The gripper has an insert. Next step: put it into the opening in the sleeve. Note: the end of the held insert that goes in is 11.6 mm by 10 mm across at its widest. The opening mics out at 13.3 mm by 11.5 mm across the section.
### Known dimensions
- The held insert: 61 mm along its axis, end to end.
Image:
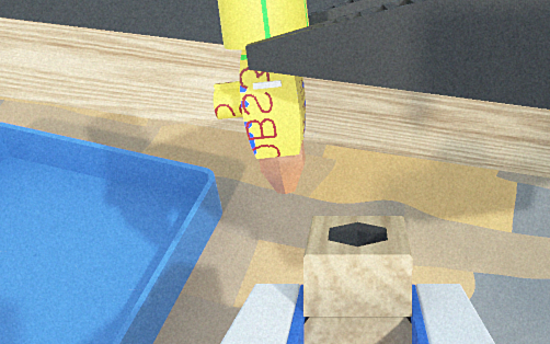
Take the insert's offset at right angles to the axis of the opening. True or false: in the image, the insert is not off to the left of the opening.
False

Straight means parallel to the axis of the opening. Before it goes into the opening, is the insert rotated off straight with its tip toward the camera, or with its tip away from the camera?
It's rotated with its tip away from the camera.

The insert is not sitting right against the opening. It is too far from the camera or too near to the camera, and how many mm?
Too far from the camera, by 27.8 mm.

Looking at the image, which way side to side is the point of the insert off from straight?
Right

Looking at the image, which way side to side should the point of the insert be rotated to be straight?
Left
